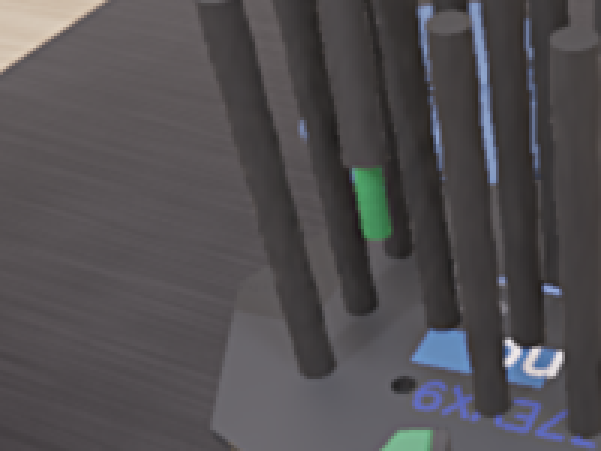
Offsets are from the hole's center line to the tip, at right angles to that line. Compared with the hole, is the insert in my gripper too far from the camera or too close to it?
It's too close to the camera.
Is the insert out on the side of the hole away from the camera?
No
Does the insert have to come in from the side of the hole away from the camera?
No
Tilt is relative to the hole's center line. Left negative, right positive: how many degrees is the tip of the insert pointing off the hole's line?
-1.7°
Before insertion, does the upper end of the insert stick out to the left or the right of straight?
right
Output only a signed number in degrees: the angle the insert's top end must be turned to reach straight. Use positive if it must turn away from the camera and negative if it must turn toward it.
-8.2
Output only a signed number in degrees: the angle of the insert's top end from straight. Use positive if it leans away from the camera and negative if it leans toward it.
8.2
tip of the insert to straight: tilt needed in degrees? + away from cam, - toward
+8.2°
